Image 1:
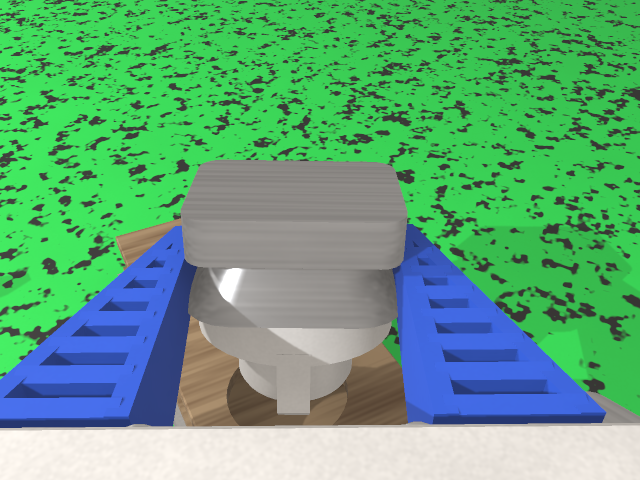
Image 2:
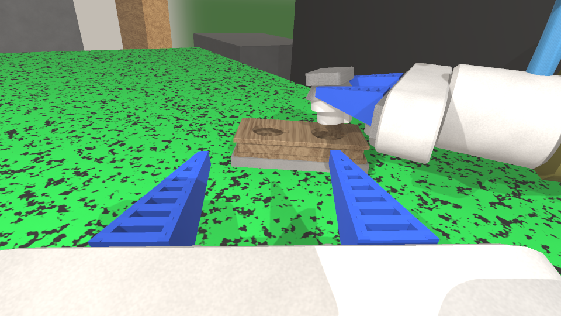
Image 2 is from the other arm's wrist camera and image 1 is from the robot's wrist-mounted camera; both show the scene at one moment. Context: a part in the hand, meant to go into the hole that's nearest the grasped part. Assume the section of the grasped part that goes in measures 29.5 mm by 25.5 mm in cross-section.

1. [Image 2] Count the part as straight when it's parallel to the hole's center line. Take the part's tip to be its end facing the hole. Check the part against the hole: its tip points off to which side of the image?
Right

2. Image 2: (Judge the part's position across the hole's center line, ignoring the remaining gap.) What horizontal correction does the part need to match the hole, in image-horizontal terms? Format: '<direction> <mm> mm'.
left 2 mm

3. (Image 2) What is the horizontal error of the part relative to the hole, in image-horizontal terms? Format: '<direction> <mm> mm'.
right 2 mm

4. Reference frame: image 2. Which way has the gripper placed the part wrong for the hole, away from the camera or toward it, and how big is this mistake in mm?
Away from the camera, 2 mm.

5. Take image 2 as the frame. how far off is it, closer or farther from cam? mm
farther, 2 mm

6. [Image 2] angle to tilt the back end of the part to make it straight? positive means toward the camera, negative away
+5°

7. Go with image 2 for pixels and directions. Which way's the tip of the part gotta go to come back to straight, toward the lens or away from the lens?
Away

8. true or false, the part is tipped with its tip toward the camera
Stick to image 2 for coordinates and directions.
true
